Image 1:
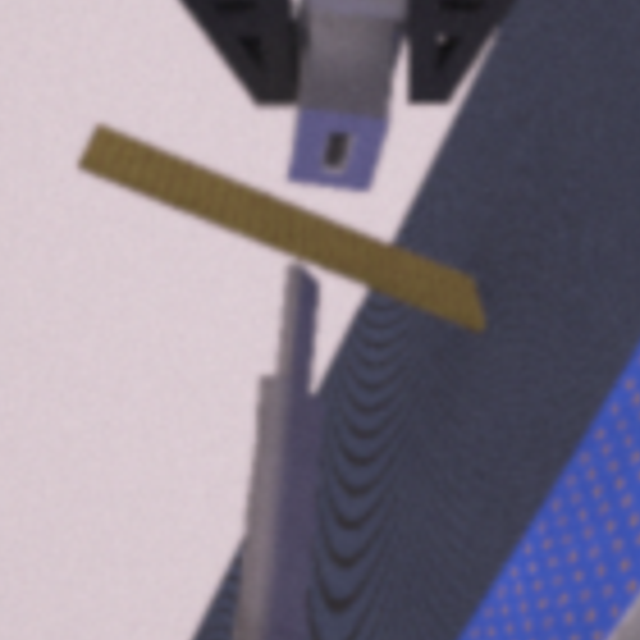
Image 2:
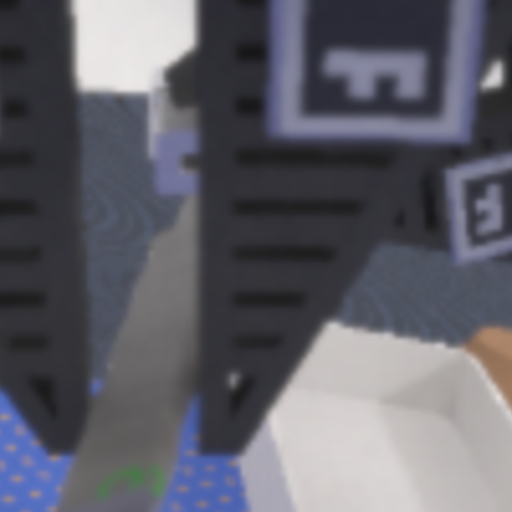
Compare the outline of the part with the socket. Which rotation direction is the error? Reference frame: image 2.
Counterclockwise
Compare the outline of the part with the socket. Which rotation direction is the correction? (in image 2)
Clockwise
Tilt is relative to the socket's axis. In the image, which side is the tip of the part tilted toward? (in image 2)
Right
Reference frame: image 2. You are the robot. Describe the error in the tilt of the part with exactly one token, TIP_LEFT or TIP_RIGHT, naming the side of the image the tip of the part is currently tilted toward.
TIP_RIGHT
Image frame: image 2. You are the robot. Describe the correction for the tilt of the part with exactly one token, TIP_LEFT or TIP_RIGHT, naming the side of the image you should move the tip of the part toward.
TIP_LEFT
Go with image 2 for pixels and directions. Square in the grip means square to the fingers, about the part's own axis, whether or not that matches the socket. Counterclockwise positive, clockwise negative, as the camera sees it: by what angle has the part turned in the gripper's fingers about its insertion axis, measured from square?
26°
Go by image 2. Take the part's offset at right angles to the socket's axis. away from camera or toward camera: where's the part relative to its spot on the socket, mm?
toward camera, 2.1 mm
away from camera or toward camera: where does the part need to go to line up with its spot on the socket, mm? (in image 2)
away from camera, 2.1 mm
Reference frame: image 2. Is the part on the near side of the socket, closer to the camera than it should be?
Yes
